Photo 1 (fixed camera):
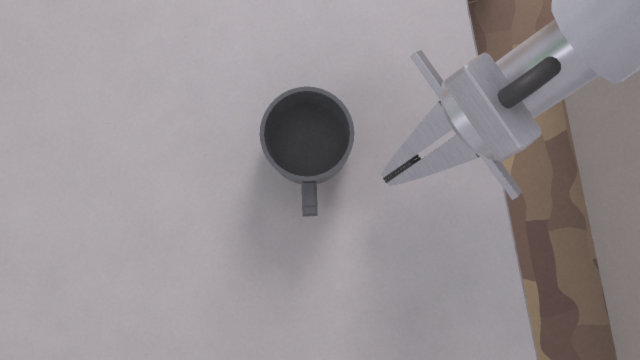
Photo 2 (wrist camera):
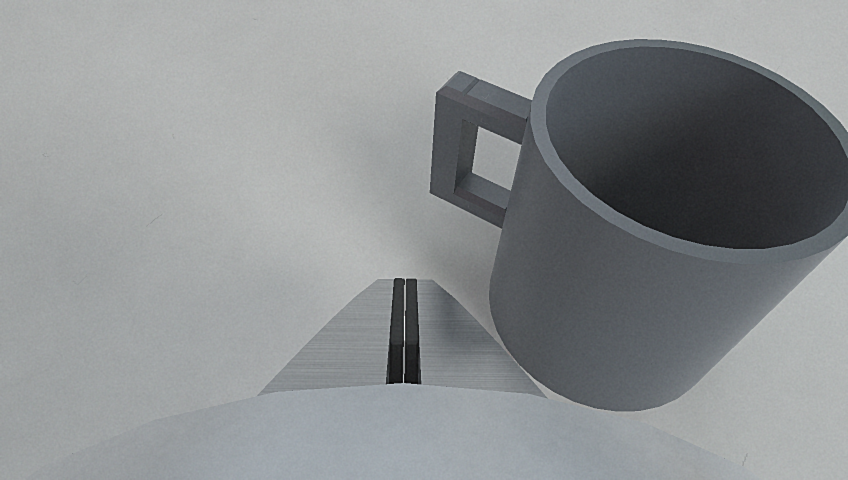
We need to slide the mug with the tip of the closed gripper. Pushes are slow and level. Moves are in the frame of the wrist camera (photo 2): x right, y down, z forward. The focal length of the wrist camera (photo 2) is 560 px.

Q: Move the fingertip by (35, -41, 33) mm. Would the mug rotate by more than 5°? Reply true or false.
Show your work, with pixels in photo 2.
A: The push goes from (404, 313) to (532, 151).
In photo 2, it goes mostly up.
The center of mass is at (610, 236). Projected to the push's height, it's at (632, 192).
The push's line passes left of the center of mass.
Pushing up, left of the center of mass, turns it clockwise.
Answer: true

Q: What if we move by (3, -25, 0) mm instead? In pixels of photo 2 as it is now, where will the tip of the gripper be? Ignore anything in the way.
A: (419, 200)

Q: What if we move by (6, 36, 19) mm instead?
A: (432, 446)

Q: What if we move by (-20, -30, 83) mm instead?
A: (356, 202)

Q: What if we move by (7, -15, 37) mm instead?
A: (433, 242)

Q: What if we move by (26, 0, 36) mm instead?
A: (500, 296)

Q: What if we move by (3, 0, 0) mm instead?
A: (417, 313)

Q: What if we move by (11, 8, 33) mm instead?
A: (447, 326)

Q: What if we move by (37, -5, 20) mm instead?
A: (552, 282)
